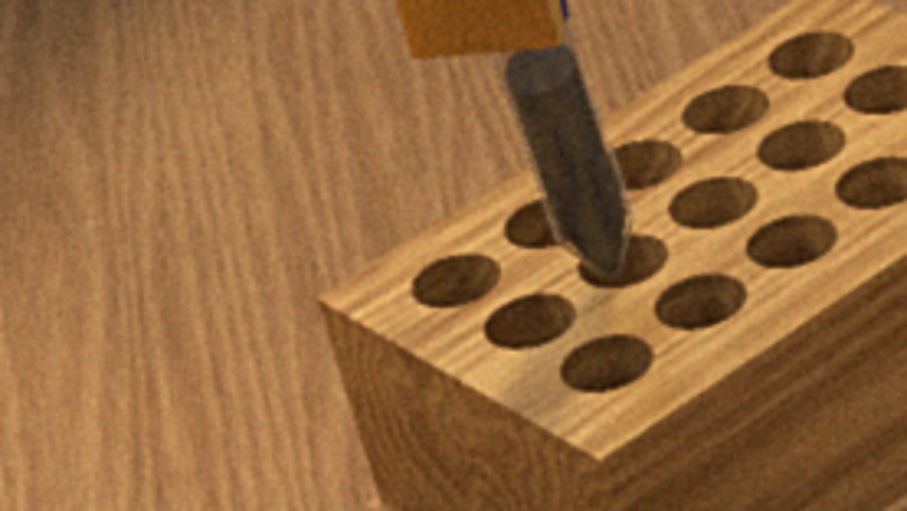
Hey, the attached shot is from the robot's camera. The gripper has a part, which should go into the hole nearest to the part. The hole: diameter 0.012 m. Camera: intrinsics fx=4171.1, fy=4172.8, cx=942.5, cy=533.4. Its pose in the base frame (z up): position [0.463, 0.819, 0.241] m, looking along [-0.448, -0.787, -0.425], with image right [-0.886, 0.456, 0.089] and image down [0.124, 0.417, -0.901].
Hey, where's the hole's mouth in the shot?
(622, 261)

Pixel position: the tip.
(611, 273)

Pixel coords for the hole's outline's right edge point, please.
(668, 249)

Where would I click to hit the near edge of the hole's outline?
(629, 286)

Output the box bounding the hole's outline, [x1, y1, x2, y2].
[576, 233, 668, 288]

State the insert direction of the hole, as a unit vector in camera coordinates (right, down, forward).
[0.16, 0.77, 0.62]

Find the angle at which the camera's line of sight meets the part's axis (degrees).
45°

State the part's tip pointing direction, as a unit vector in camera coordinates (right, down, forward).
[0.17, 0.63, 0.76]

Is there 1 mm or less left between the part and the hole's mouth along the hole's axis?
Yes

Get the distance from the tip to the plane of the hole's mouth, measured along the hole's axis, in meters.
0.000 m

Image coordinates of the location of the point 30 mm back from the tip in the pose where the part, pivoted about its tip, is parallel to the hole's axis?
(559, 74)

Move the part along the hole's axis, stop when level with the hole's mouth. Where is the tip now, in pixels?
(611, 275)

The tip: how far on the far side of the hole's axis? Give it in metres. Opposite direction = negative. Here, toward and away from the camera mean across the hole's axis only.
-0.003

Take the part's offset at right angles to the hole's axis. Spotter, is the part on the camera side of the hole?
Yes

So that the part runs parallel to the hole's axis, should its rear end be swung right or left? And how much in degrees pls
Right, 3°

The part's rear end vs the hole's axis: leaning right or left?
Left

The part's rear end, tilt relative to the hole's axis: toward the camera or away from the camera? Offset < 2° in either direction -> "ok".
Toward

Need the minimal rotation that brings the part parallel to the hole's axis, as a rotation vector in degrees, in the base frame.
[9, -6, -3]

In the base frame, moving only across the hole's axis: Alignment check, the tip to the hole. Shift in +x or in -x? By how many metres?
-x, 0.002 m

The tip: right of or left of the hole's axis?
Left

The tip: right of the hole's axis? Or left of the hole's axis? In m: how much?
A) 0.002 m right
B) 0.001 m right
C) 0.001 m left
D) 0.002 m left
D

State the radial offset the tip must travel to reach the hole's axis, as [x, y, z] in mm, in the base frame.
[-2.3, -2.0, 1.0]

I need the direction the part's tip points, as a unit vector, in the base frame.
[-0.42, -0.26, -0.87]
